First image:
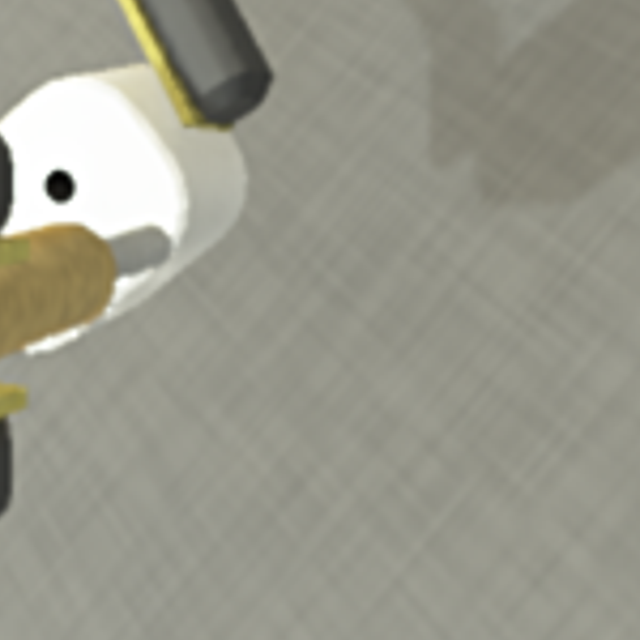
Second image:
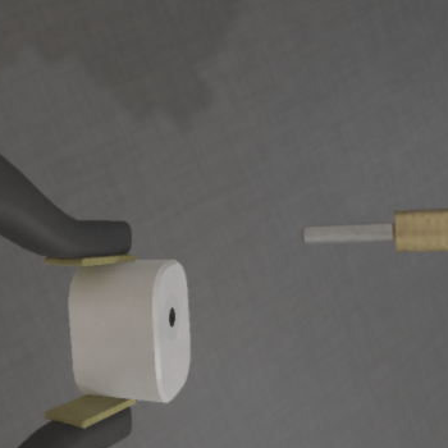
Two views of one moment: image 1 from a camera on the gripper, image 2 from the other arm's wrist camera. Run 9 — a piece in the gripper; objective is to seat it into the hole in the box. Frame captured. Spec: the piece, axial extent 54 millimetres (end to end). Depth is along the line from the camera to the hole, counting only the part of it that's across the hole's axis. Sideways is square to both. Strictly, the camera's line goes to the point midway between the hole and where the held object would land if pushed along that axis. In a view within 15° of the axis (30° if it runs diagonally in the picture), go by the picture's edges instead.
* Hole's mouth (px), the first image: (60,186)
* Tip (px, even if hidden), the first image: (153,244)
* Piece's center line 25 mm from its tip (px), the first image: (29,285)
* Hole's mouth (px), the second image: (172,317)
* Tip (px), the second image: (302,234)
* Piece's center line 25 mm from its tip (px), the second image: (435,230)
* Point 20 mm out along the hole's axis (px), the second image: (268,321)
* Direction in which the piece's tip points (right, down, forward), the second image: [-0.91, 0.04, 0.41]
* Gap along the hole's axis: 25.7 mm
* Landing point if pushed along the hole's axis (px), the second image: (186,236)
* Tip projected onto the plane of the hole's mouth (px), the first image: (249,202)
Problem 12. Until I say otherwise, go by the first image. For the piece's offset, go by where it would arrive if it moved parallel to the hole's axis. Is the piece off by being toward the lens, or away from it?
Toward the lens, 18.9 mm.
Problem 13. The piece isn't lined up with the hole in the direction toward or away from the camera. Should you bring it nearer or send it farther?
Farther
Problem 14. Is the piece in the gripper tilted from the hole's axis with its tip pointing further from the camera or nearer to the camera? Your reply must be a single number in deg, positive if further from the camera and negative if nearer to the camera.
1
